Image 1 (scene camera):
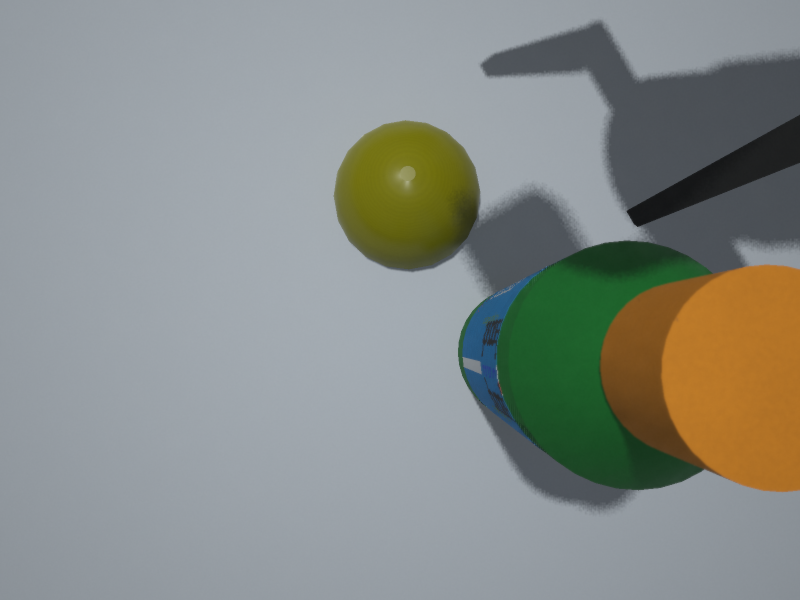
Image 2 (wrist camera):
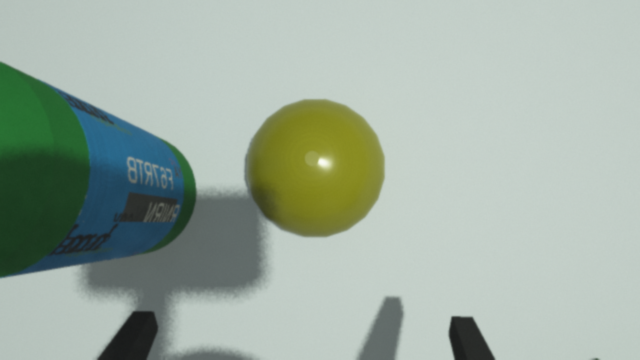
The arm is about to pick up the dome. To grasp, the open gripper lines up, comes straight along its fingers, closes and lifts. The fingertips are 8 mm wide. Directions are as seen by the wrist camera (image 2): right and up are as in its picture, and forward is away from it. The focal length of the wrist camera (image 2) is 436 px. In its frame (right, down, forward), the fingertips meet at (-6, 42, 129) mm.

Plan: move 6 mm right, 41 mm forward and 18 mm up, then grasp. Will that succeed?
No

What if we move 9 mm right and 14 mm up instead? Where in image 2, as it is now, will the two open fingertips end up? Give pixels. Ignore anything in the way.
(187, 271) and (482, 275)

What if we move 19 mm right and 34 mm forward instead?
(240, 290) and (473, 293)

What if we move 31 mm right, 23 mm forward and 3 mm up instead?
(267, 288) and (518, 292)
